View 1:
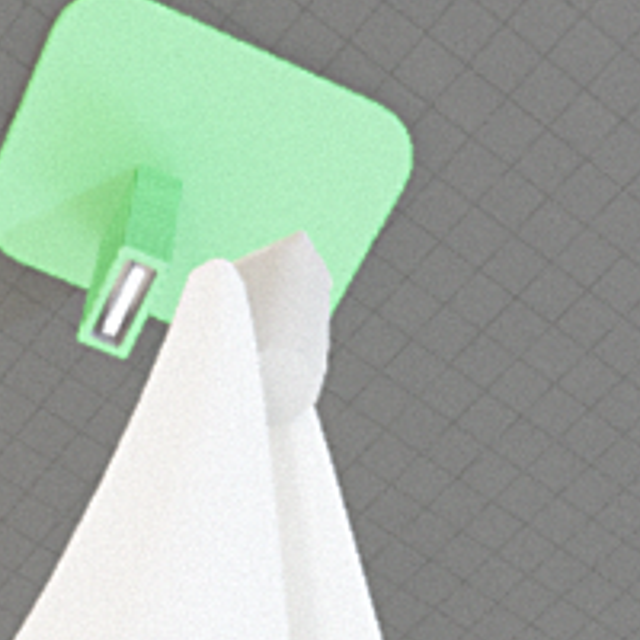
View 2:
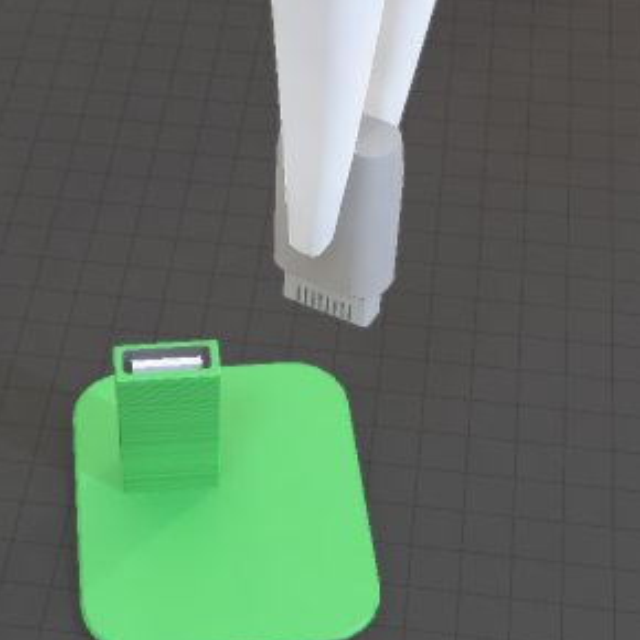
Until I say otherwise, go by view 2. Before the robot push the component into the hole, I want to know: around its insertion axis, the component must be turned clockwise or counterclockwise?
Counterclockwise

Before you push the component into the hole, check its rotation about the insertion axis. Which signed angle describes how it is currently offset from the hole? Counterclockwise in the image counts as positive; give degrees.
-36°

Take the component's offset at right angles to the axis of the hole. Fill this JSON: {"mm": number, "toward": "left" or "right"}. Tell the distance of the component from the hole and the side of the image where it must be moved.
{"mm": 29, "toward": "left"}

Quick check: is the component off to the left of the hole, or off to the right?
It's off to the right.

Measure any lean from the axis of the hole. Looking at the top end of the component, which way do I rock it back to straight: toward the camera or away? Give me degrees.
Toward the camera, 4°

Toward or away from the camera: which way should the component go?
Away from the camera

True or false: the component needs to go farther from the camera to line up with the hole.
True
